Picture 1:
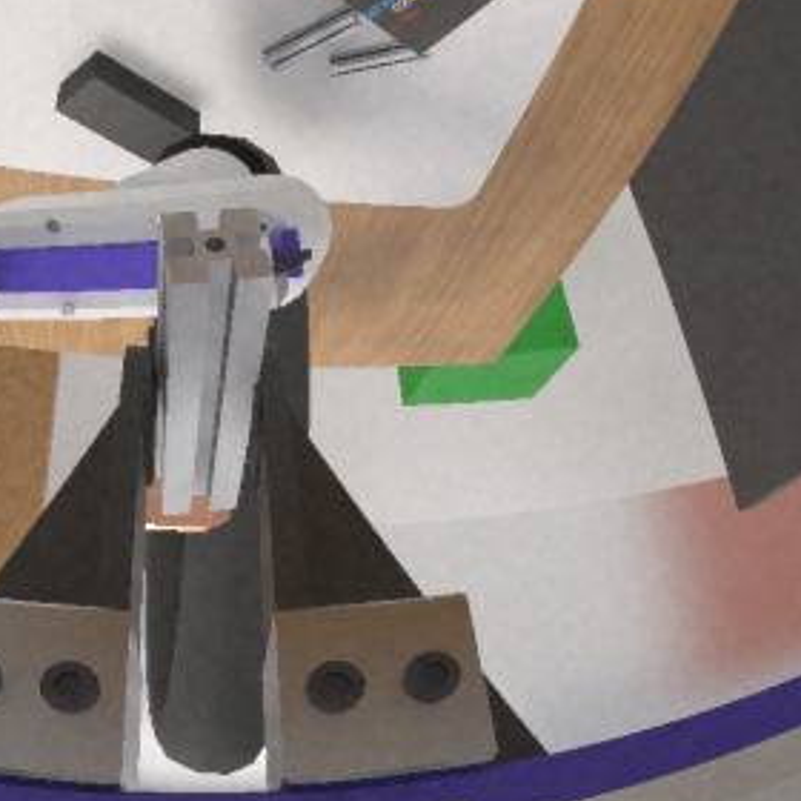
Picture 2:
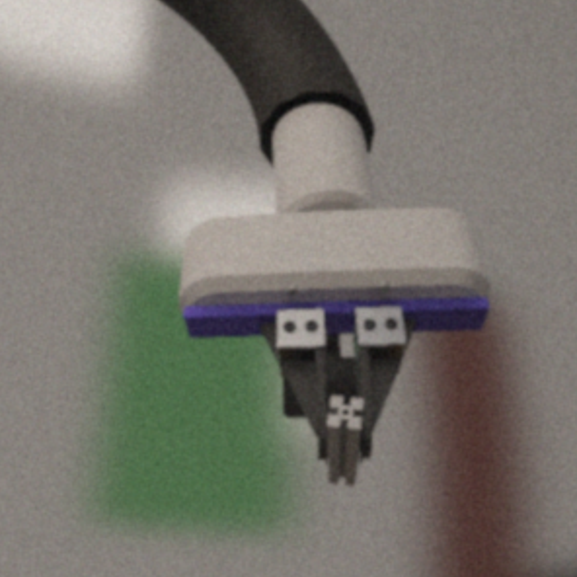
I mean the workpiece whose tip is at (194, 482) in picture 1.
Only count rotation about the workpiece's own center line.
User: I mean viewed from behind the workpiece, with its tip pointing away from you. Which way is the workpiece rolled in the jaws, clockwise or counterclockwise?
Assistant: counterclockwise

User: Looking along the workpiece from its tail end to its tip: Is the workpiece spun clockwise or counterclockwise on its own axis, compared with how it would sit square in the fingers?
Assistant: counterclockwise

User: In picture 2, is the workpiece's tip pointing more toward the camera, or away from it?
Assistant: toward

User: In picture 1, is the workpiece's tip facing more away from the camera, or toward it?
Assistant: away

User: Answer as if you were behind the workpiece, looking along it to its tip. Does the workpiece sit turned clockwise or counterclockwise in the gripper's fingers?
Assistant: counterclockwise
